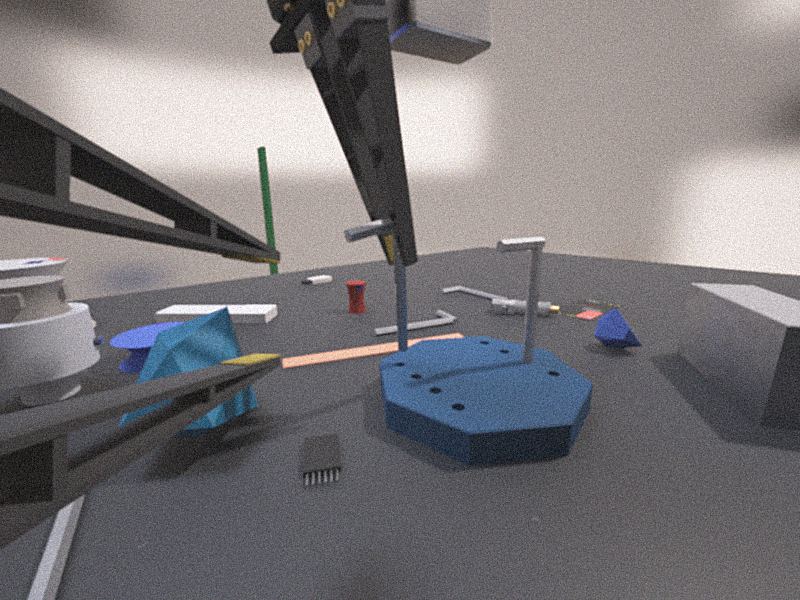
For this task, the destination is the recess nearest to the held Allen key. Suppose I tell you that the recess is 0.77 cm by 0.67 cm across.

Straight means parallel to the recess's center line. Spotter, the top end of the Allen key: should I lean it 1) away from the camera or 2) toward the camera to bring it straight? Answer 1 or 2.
1
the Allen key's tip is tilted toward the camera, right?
no
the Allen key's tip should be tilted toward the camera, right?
yes
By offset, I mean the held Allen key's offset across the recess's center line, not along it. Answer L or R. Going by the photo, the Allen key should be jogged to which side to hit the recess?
L
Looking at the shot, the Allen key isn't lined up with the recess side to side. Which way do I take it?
Left
